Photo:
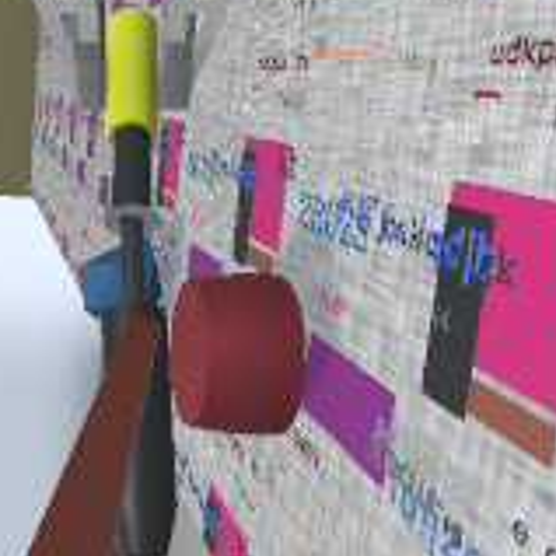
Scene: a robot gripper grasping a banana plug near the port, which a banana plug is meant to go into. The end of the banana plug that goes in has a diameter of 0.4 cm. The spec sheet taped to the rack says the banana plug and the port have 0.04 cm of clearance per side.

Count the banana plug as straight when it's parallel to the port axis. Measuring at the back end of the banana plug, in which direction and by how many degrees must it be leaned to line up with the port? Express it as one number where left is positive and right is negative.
+2°
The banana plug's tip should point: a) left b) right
b
